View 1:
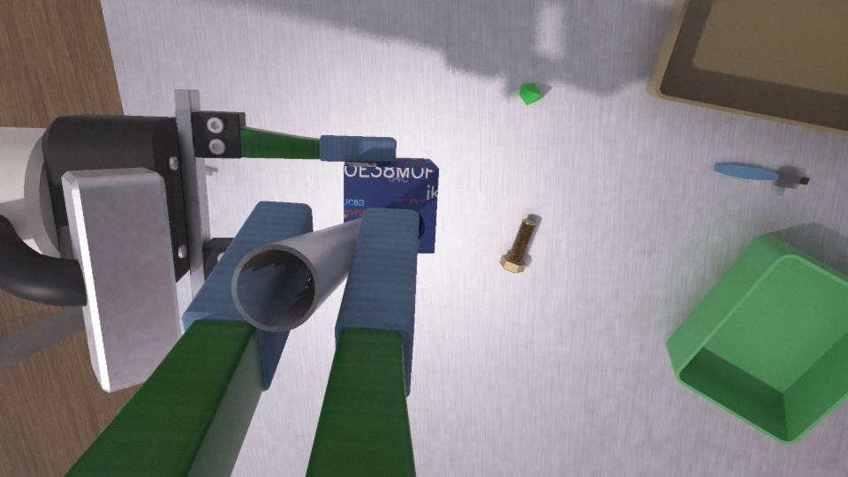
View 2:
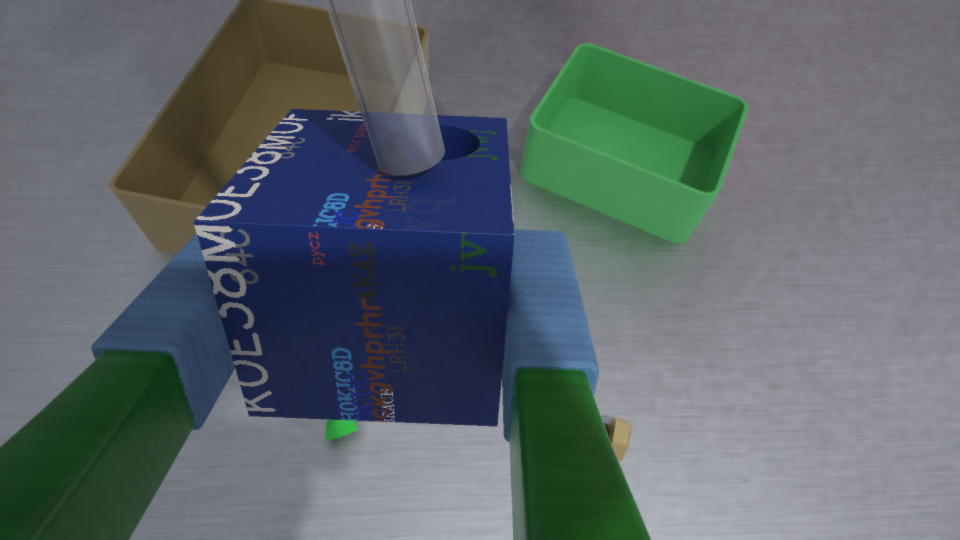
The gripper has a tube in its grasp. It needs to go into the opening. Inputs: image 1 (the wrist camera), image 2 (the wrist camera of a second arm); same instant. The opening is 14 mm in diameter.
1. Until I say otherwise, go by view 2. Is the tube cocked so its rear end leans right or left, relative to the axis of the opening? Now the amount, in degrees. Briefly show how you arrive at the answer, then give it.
Tip at (411, 157)
10 mm back along its center line: (390, 82)
If it were straight, that would be at (409, 78)
The difference has a component of 18.3 px left
At about 8.51 px/mm, that's 18.3 / 8.51 = 2.2 mm
Its rear end leans asin(2.2 / 10) = 13° that way, so its tip points right
Answer: left, 13°
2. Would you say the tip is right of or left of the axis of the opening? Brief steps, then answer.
Tip at (411, 157), opening at (432, 141)
Gap along the axis ≈ 1.9 mm
Pushed straight in, it lands at (411, 171)
Its miss has a component of 21.1 px left
Scale that way ≈ 7.23 px/mm
Offset = 21.1 / 7.23 = 2.9 mm
Answer: left
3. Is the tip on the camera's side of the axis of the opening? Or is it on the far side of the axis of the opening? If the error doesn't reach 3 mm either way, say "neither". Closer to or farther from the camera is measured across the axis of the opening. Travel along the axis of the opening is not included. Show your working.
View 2: tip at (411, 157), opening at (432, 141)
View 1: tip at (382, 223), opening at (408, 227)
Let g be the gap along the axis, d the offset away from view 2's camera, and s the offset to the right in view 2
s ≈ -2.9 mm
In view 2 it looks -2.0 mm out along the axis: 0.93 g + 0.37 d + 0.01 s = -2.0
In view 1 it looks -9.4 mm across the axis (right is positive): 0.97 d - 0.23 s = -9.4
Solving: g = 2.0 mm, d = -10.4 mm
Answer: camera's side
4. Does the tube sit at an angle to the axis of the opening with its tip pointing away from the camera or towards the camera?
away
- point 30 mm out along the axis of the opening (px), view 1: (415, 249)
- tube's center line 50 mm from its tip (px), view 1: (370, 230)
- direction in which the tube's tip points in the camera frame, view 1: [-0.01, -0.08, 1.00]
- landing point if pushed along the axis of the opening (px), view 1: (381, 222)
